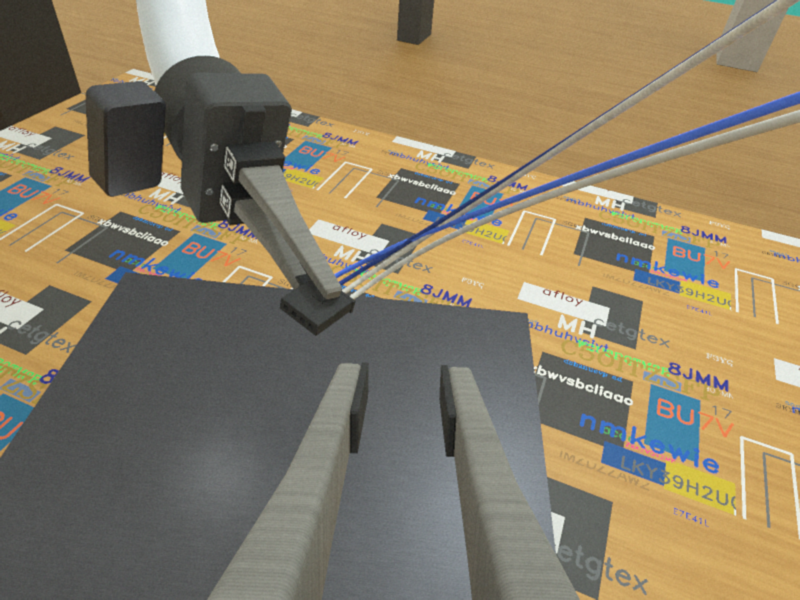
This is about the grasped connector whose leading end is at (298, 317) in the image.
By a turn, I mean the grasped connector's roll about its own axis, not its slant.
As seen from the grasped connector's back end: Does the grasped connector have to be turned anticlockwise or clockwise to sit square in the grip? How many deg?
anticlockwise, 4°
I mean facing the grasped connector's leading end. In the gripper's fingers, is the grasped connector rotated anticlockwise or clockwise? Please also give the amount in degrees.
anticlockwise, 4°
